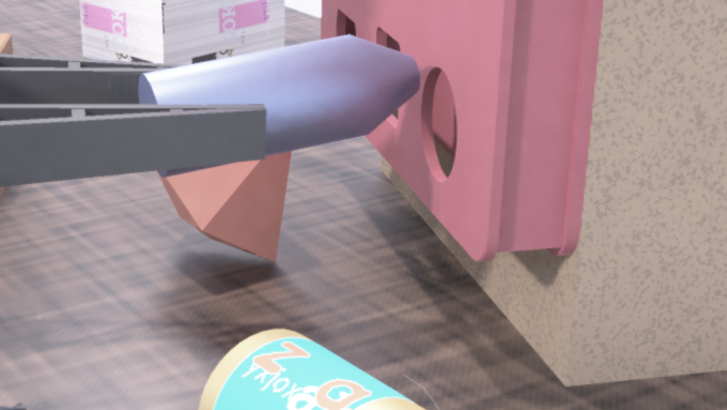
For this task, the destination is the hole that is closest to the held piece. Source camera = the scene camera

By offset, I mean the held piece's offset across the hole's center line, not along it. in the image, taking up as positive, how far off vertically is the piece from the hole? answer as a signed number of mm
+11.4 mm

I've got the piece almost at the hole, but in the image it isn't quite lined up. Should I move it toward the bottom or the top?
bottom

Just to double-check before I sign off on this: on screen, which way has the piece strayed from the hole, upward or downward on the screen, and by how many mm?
Upward, 11.4 mm

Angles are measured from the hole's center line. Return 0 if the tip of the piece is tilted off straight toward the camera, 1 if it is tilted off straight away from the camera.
1

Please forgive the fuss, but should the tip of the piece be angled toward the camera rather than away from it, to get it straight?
Yes

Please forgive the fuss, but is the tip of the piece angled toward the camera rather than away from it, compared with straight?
No

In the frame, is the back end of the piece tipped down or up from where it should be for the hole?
down
